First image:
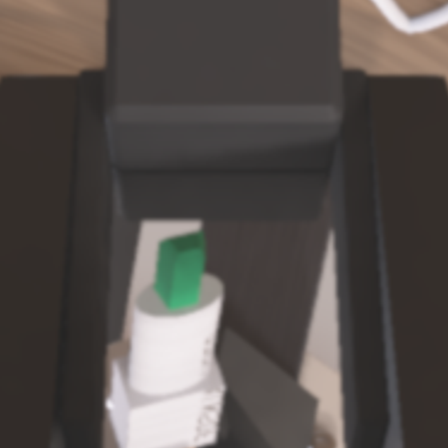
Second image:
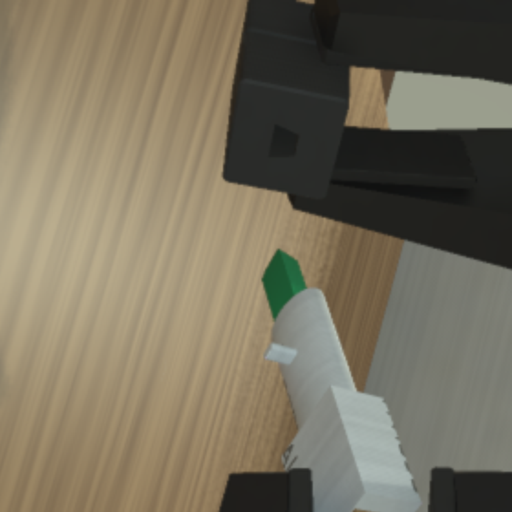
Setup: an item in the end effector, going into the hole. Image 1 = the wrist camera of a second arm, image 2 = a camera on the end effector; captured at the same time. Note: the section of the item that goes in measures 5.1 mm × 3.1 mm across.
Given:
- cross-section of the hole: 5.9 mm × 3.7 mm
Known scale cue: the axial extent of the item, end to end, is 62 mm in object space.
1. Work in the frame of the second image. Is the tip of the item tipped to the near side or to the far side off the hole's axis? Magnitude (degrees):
Far side, 3°
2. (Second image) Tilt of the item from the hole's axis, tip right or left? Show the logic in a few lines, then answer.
Tip at [279, 260]
30 mm back along its center line: [331, 428]
If it were straight, that would be at [267, 438]
The difference has a component of 63.2 px right
At about 8.89 px/mm, that's 63.2 / 8.89 = 7.1 mm
Its tail end leans asin(7.1 / 30) = 14° that way, so its tip points left
Answer: Left
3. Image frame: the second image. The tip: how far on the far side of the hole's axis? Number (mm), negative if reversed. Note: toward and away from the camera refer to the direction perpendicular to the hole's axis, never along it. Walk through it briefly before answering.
The second image: tip at [279, 260], hole at [284, 143]
The first image: tip at [186, 242], hole at [220, 139]
Let g be the gap along the axis, d the offset away from the second image's camera, and s the offset to the right in the second image
s ≈ 0.3 mm
In the second image it looks 14.4 mm out along the axis: 0.59 g + 0.81 d = 14.4
In the first image it looks -3.4 mm across the axis (right is positive): 0.99 d - 0.11 s = -3.4
Solving: g = 29.1 mm, d = -3.4 mm
Answer: -3.4
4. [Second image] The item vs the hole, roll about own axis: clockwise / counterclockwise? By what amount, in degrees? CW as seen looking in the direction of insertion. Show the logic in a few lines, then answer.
Across its tip, its midline runs from [271, 258] to [286, 263]
Matched to the hole, that would run from [270, 260] to [287, 261]
So it's rolled about 17° clockwise
Answer: Clockwise, 17°
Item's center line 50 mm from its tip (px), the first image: [160, 443]
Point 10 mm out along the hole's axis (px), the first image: [219, 179]
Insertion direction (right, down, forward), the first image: [0.00, -0.39, -0.92]
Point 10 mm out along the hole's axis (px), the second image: [281, 187]
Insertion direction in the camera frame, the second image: [0.01, -0.78, 0.62]
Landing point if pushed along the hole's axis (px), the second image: [287, 123]
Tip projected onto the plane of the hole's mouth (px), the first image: [182, 138]
